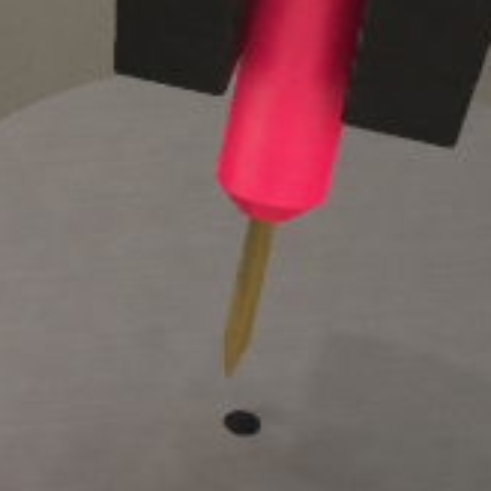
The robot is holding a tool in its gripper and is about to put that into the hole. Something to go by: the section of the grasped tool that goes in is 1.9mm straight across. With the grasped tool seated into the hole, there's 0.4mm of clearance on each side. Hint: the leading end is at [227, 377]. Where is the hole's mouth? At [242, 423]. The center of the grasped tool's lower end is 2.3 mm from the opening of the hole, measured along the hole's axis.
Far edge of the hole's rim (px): [244, 411]
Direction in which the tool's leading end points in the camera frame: [-0.14, 0.89, 0.44]
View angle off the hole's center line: 48.7°
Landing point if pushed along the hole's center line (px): [223, 401]
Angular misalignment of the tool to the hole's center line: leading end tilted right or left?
Left
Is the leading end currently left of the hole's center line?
Yes
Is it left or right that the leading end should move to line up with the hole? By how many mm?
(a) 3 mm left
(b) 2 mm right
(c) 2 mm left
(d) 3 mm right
b
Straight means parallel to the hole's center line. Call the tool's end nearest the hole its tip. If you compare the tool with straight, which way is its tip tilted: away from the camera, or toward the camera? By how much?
Toward the camera, 15.3 degrees
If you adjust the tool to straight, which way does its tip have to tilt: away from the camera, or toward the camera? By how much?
Away from the camera, 15.3 degrees
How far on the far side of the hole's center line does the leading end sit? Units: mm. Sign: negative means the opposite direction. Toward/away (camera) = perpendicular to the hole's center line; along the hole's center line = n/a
+2
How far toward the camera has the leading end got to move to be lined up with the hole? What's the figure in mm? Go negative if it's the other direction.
+2
